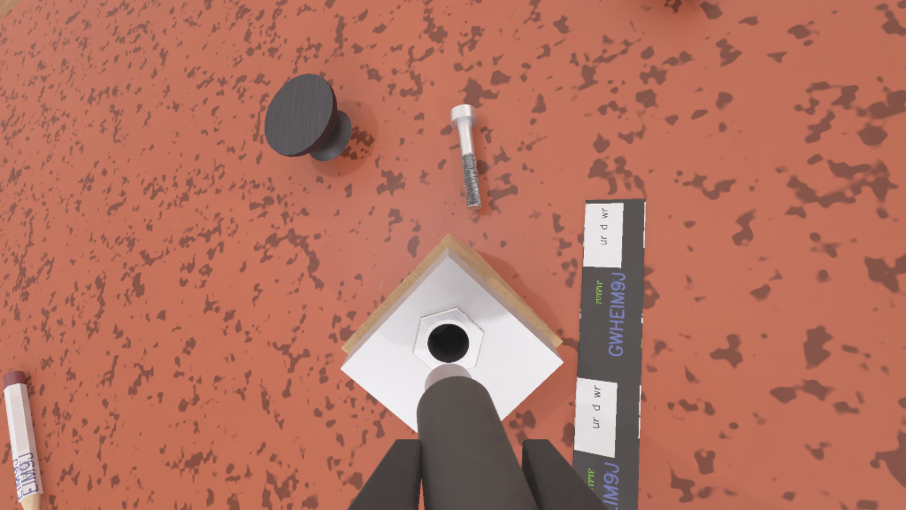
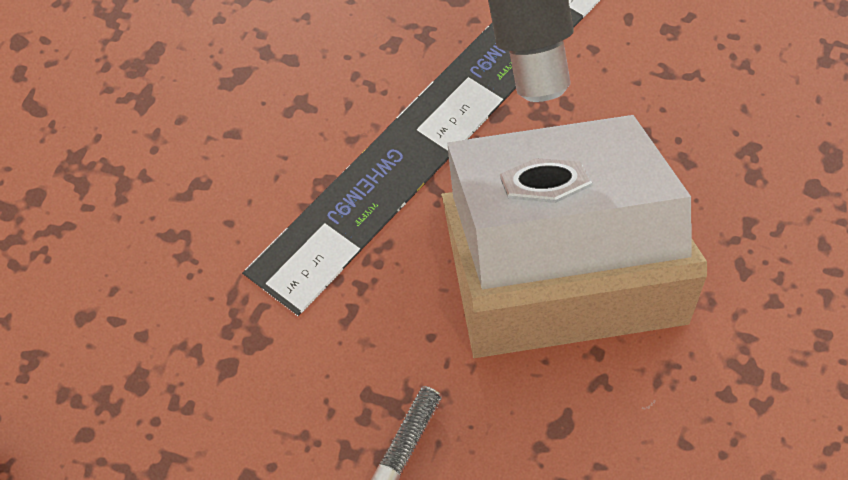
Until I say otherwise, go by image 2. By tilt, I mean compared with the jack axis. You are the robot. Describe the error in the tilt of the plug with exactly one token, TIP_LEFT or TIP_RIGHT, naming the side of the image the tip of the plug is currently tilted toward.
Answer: TIP_RIGHT
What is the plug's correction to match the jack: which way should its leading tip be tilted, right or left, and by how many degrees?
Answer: Left, 6 degrees
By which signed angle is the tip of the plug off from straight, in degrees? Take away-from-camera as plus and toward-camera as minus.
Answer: -5°
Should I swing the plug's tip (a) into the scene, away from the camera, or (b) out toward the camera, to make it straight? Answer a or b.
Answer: a
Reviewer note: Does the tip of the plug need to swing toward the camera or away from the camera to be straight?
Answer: The tip needs to swing 5° away from the camera.
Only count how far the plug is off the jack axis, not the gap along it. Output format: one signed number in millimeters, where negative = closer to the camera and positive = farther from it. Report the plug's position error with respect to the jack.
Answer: 1.8
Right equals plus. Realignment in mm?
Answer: -1.3 mm
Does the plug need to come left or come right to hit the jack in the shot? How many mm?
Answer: Left, 1.3 mm
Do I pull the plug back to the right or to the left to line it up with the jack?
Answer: left
